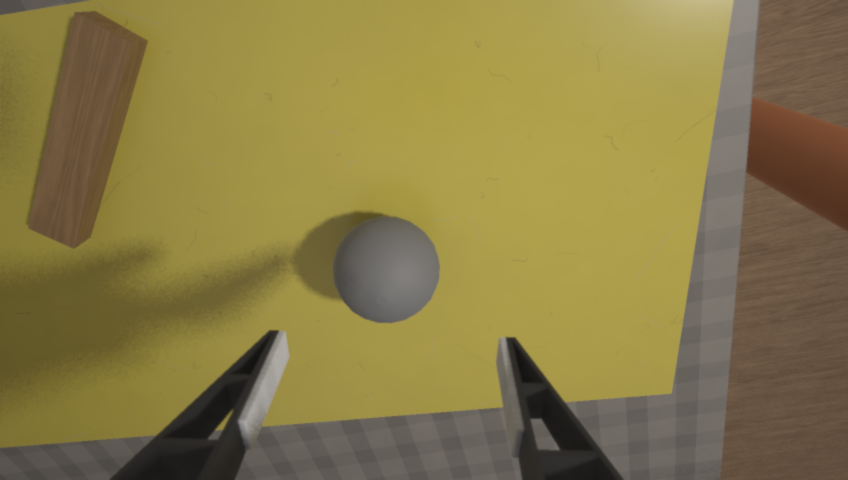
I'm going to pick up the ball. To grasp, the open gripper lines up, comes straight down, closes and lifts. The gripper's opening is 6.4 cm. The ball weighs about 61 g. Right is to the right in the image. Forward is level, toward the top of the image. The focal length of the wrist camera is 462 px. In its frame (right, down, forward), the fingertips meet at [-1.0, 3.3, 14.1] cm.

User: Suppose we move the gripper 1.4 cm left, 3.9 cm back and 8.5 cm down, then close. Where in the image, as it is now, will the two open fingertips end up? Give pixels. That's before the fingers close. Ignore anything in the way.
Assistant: [317, 290] and [443, 294]

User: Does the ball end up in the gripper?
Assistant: No
